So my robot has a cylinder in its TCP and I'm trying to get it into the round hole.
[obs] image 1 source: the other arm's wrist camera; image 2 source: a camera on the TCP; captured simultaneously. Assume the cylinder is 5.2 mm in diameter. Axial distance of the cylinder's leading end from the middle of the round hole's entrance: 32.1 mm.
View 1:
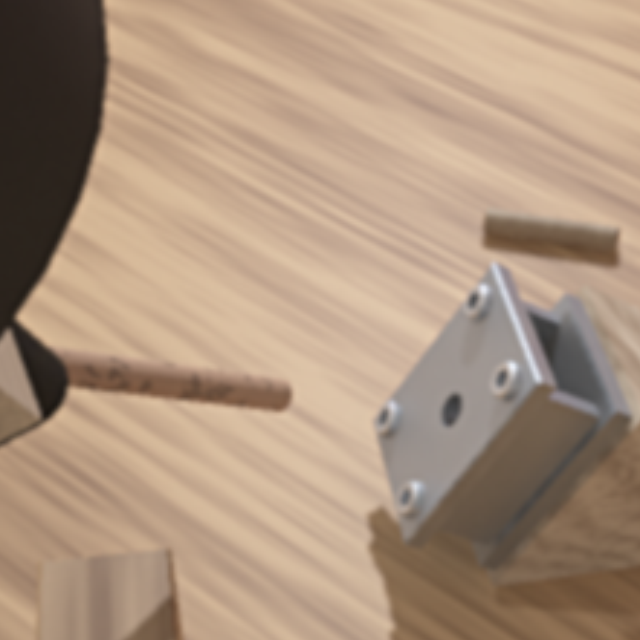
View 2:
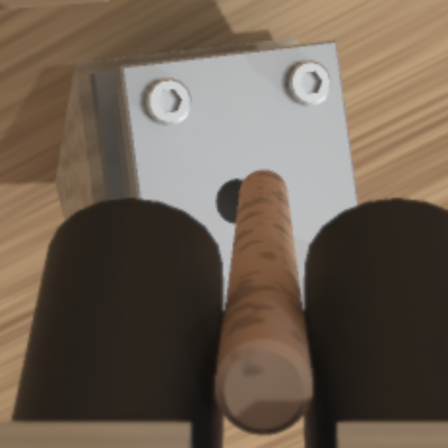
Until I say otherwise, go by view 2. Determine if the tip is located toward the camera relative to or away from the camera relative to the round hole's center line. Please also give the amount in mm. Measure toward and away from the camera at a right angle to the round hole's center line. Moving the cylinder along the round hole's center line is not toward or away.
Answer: Toward, 7.8 mm
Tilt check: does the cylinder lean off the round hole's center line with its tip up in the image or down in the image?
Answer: Up
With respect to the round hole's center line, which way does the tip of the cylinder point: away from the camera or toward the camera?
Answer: Away
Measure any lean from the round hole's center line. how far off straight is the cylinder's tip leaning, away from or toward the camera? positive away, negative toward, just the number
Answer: +19°
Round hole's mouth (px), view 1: (451, 410)
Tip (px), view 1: (282, 395)
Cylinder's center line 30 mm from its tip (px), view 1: (126, 375)
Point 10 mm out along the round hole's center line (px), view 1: (402, 392)
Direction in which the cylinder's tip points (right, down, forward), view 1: [0.64, 0.06, 0.77]
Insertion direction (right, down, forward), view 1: [0.81, 0.27, 0.52]
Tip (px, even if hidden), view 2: (263, 192)
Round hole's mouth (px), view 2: (237, 201)
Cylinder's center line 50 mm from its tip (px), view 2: (263, 299)
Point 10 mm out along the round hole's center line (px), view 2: (262, 203)
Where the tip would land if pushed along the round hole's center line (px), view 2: (182, 186)
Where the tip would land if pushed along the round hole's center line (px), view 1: (450, 452)
